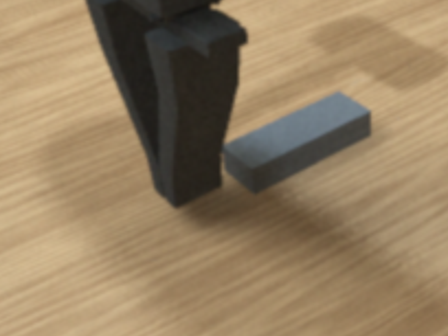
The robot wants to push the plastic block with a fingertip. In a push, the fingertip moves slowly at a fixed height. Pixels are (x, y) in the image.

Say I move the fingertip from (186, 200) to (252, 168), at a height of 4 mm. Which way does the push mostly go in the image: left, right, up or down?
right

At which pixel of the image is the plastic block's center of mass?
(299, 140)

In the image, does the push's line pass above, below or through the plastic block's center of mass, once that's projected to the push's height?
Through it

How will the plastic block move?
It slides along with almost no turn.
